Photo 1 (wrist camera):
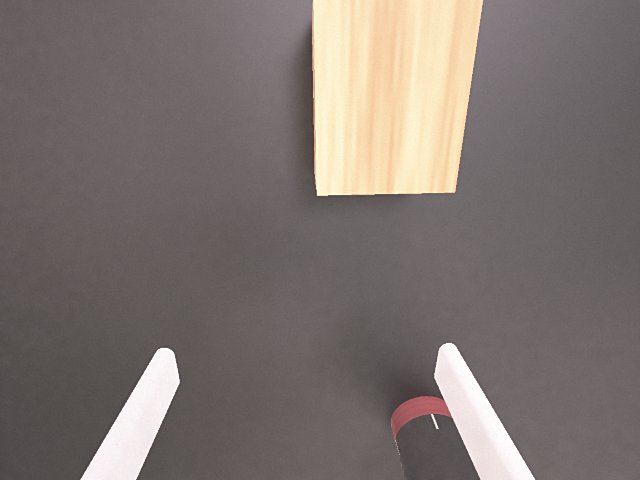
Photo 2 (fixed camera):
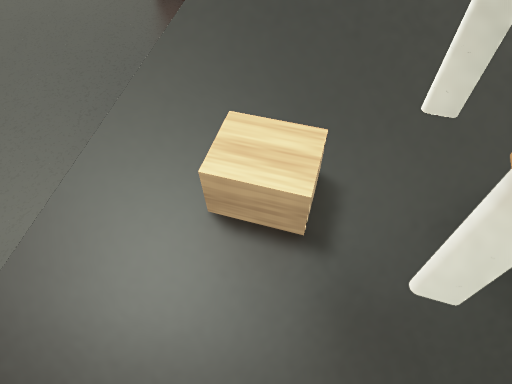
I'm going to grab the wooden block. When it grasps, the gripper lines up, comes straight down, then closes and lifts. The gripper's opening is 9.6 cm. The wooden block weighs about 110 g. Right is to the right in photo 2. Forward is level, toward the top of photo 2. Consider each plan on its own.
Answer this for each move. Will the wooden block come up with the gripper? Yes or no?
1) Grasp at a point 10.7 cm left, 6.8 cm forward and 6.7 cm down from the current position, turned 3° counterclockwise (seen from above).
Yes
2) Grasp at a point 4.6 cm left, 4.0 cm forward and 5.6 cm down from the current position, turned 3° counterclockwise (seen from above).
Yes
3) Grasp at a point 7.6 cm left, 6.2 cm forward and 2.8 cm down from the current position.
No
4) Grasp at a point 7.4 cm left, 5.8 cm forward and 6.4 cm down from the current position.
Yes
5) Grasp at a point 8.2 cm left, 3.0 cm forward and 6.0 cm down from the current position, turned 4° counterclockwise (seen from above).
No
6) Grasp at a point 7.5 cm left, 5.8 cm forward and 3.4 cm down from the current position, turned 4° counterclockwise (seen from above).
No
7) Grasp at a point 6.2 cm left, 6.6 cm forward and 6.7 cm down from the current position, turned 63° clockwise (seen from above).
No
